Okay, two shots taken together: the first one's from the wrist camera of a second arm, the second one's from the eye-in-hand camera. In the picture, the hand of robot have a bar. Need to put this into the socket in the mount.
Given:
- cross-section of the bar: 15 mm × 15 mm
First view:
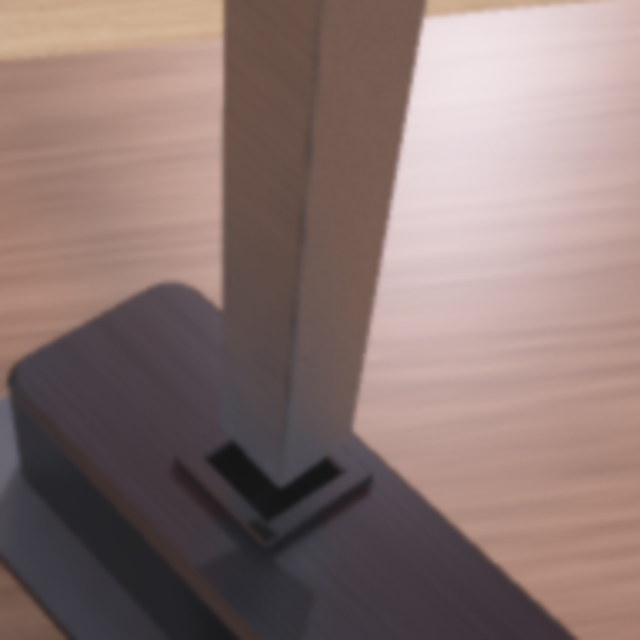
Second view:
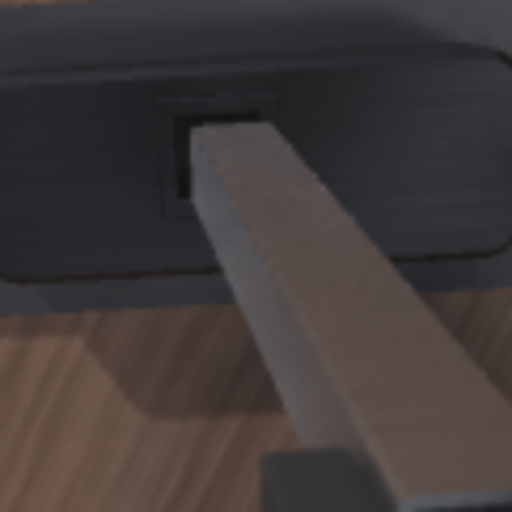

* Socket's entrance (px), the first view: [273, 464]
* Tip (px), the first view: [286, 429]
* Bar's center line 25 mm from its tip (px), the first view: [295, 329]
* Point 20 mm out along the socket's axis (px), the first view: [283, 380]
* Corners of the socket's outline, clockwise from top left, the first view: [205, 457], [279, 411], [342, 471], [268, 520]
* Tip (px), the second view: [232, 164]
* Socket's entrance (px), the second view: [219, 156]
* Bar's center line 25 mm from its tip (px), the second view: [256, 203]
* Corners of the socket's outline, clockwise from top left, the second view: [175, 118], [259, 113], [262, 195], [179, 200]
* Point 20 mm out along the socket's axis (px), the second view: [226, 173]
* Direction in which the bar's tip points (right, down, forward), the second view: [-0.08, -0.32, 0.95]
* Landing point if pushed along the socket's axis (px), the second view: [228, 156]
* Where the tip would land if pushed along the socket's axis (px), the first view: [281, 470]
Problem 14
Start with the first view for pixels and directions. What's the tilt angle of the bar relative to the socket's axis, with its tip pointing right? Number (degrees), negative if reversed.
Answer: +1
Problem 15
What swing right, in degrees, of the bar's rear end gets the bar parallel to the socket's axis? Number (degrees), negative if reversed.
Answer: +1
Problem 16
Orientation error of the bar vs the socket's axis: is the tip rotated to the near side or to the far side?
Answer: Far side
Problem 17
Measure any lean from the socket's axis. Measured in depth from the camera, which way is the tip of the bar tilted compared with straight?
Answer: Away from the camera
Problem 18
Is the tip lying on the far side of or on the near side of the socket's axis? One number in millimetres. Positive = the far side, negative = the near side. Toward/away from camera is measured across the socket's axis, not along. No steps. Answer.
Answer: -1.1
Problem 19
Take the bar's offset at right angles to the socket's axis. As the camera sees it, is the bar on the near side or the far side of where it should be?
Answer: the near side
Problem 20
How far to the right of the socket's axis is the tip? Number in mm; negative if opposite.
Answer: +1.3
